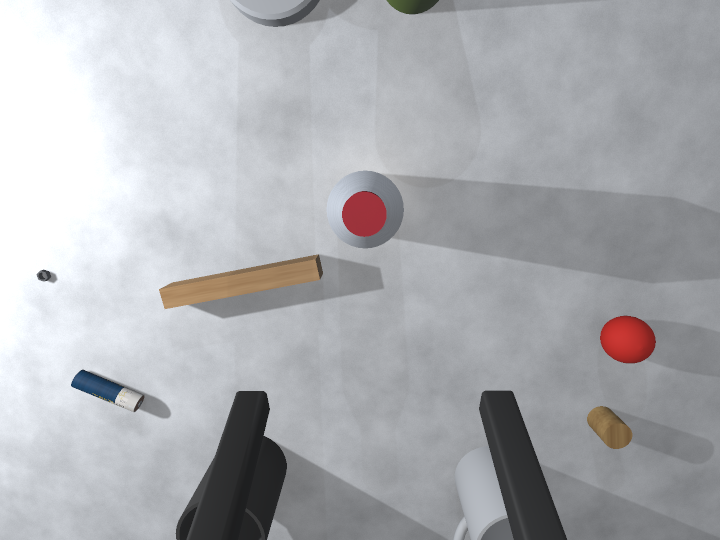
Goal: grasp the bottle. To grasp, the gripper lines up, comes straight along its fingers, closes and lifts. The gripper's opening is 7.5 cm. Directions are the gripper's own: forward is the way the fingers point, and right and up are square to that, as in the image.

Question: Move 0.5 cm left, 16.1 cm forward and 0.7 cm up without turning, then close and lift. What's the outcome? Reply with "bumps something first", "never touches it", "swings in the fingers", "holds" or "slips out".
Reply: holds

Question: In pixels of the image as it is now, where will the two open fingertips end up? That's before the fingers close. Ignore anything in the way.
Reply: [307, 202] and [420, 201]
